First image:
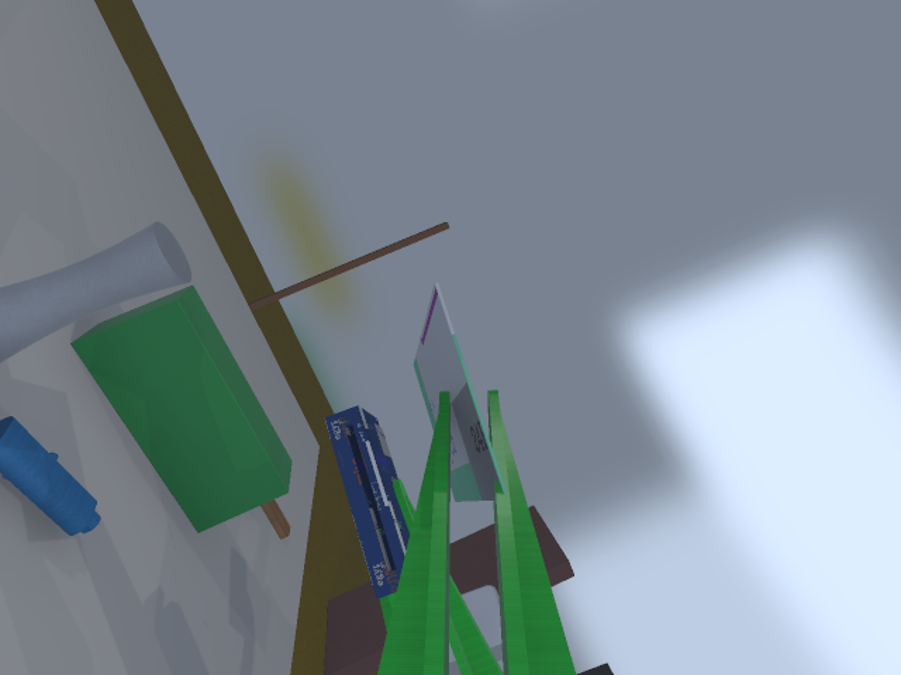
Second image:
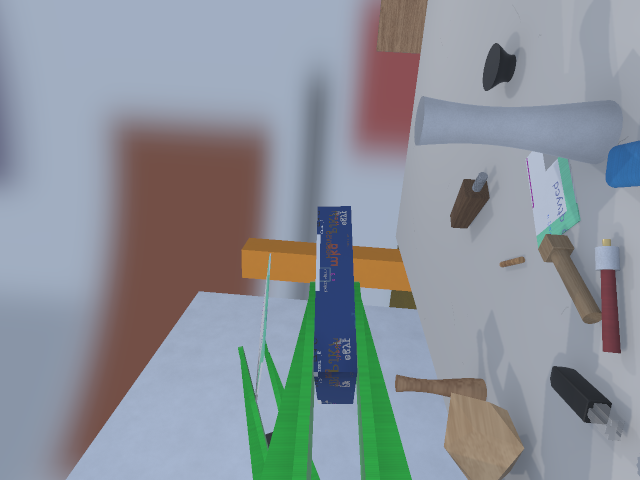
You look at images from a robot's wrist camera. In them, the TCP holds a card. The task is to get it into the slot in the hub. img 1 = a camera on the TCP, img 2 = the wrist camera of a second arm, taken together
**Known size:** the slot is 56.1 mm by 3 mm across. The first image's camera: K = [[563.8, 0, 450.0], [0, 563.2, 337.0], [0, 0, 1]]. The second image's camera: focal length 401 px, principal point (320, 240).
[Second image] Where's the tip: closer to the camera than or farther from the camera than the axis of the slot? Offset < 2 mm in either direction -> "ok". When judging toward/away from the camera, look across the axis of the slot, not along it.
farther
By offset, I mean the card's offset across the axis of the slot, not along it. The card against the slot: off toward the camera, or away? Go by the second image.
away
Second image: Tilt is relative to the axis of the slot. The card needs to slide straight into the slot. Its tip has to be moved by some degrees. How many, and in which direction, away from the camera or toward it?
2 degrees, toward the camera.
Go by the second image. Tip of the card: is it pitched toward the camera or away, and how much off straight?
Away, 2°
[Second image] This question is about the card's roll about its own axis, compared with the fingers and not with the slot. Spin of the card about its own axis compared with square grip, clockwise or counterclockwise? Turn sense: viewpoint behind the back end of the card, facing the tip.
counterclockwise
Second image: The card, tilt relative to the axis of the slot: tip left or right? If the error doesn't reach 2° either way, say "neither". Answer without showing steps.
right
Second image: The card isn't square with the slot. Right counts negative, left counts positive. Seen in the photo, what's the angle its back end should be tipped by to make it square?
-12°
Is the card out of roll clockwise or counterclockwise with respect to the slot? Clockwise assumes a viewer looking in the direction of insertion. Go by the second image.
clockwise
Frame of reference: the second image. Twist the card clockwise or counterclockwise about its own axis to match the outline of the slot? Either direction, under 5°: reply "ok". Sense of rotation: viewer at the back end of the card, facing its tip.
ok
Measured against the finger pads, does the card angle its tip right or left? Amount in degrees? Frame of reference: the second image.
right, 9°
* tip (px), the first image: (434, 431)
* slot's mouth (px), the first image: (369, 495)
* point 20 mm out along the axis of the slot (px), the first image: (356, 494)
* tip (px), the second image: (267, 297)
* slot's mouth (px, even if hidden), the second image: (332, 322)
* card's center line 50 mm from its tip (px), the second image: (261, 343)
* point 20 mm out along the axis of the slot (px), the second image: (332, 339)
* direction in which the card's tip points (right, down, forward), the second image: [0.17, -0.63, -0.76]
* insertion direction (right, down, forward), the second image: [-0.03, -0.58, -0.81]
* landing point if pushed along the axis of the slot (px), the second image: (266, 295)
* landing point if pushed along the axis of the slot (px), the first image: (435, 431)
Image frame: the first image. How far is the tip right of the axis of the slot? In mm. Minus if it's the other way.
24.7
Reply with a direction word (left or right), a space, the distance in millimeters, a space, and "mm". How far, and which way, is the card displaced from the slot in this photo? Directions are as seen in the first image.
right 24.7 mm
